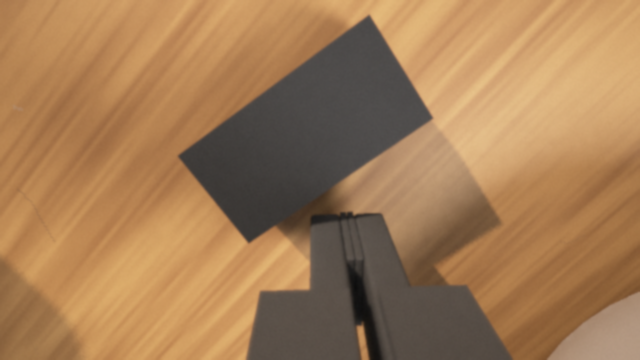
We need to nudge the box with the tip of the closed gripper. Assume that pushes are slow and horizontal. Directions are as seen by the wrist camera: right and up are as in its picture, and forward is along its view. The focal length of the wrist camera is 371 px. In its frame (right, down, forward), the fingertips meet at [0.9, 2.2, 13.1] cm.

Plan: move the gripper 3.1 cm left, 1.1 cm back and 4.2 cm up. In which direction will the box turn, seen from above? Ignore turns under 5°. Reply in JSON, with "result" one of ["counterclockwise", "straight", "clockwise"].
{"result": "clockwise"}
